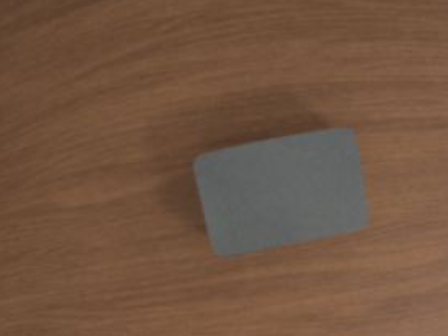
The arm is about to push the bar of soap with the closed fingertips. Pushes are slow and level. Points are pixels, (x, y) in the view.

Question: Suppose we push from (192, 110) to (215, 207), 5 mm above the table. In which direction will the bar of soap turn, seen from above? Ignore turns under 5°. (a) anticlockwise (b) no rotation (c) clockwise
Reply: a
